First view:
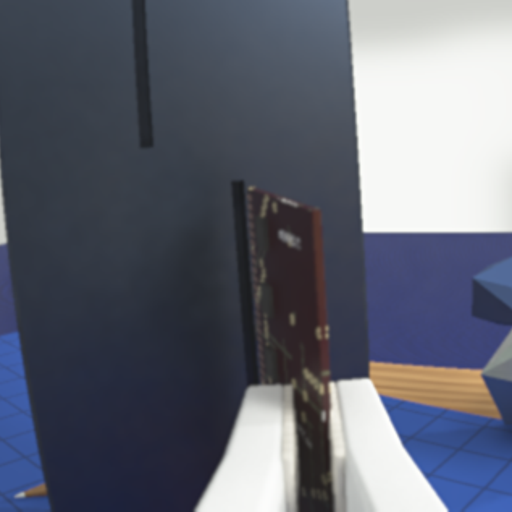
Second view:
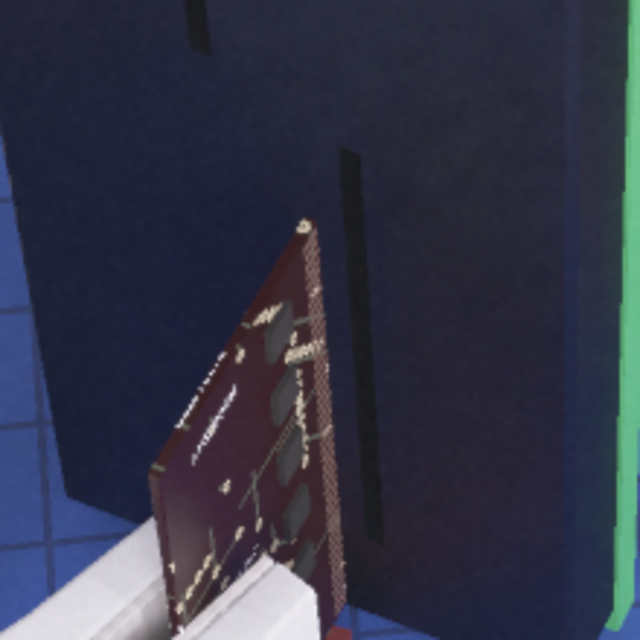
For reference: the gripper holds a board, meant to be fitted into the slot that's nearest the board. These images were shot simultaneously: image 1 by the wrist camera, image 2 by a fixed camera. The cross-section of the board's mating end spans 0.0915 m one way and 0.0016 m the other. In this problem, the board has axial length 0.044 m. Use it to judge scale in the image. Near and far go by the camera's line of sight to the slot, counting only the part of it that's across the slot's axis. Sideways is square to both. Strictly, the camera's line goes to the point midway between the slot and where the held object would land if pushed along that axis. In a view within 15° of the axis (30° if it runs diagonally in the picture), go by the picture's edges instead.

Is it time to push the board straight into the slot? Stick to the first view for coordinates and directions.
Yes. It's lined up and straight, so push it straight in.
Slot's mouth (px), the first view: (251, 368)
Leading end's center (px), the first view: (264, 383)
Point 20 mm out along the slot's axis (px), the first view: (274, 397)
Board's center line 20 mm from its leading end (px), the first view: (290, 416)
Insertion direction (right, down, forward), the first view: [-0.28, 0.01, 0.96]
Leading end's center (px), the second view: (328, 420)
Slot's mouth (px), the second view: (363, 359)
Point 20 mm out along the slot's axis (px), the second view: (299, 469)
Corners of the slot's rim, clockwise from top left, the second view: (338, 149), (360, 157), (384, 542), (365, 535)
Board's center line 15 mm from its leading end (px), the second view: (279, 504)
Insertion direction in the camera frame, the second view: [0.39, -0.74, 0.55]
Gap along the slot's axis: 11.3 mm
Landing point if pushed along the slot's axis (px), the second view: (363, 359)
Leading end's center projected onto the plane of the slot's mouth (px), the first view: (252, 367)
